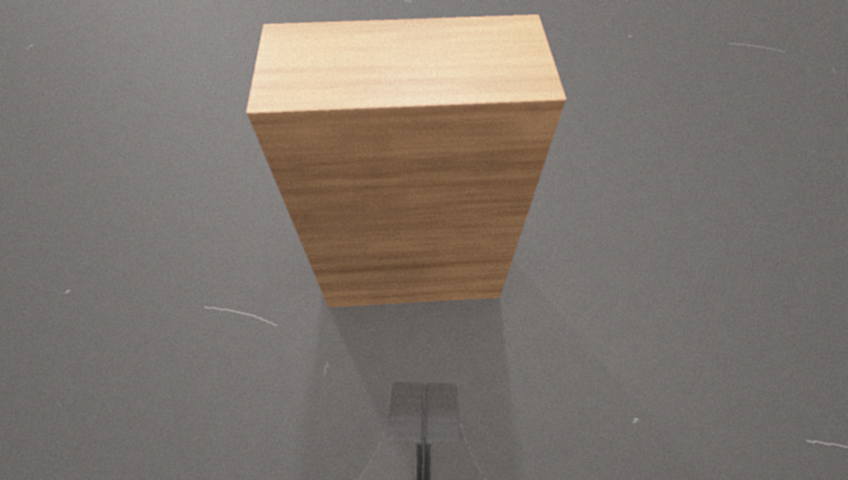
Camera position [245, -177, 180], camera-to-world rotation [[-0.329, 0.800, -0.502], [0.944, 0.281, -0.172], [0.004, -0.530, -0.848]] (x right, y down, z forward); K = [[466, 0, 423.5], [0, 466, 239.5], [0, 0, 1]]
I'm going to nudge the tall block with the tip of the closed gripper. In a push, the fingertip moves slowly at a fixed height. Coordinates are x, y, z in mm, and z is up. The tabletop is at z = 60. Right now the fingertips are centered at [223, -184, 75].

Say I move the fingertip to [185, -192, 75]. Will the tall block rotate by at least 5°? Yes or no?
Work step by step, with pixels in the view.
The push goes from [424, 407] to [445, 251].
In the view, it goes mostly up.
The center of mass is at [410, 193]. Projected to the push's height, it's at [411, 240].
The push's line passes right of the center of mass.
Pushing up, right of the center of mass, turns it counterclockwise.
Answer: Yes

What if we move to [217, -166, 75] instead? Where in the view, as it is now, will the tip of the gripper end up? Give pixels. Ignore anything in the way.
[513, 408]

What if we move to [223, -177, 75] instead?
[457, 419]
